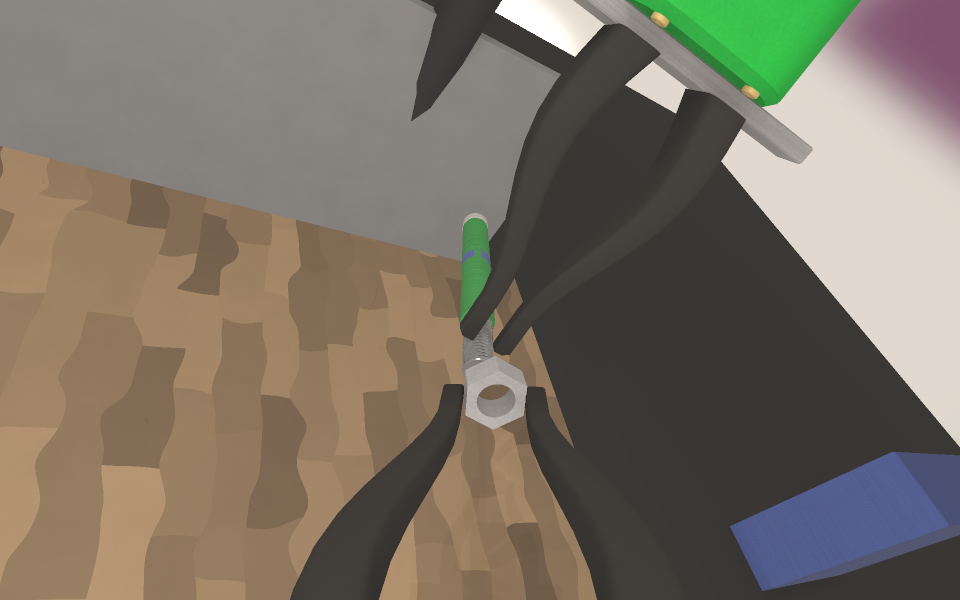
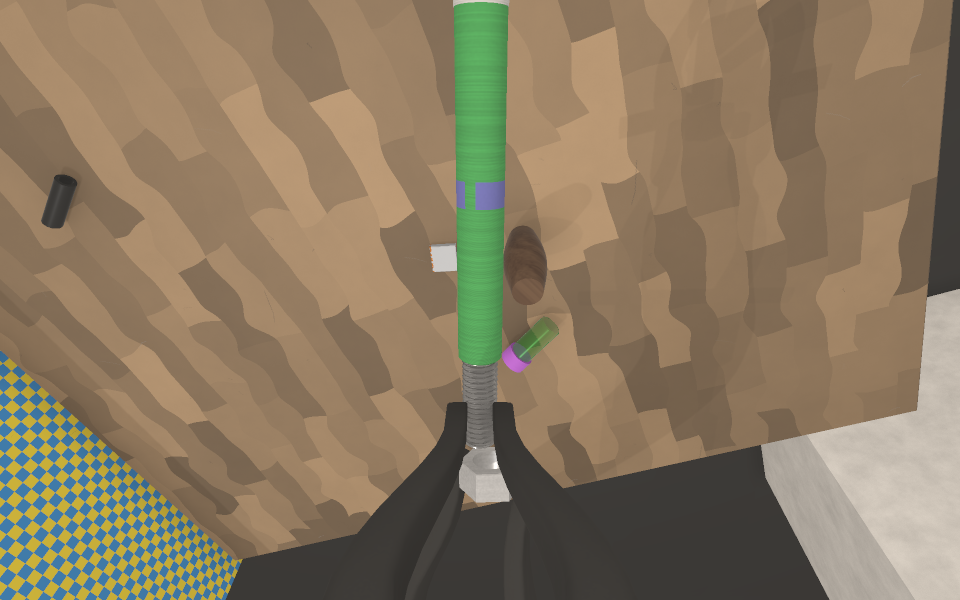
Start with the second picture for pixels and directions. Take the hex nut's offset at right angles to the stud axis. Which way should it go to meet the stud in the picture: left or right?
Left
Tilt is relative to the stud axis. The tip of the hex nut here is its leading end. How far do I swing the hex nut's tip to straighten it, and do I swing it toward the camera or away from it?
8°, toward the camera
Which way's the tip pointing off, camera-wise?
Away from the camera.
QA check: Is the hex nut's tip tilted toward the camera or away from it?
The tip is tilted 8° away from the camera.
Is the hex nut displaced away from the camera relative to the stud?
No
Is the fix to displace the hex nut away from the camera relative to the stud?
Yes
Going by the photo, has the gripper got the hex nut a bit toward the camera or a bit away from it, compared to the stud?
A bit toward the camera, 2 mm.
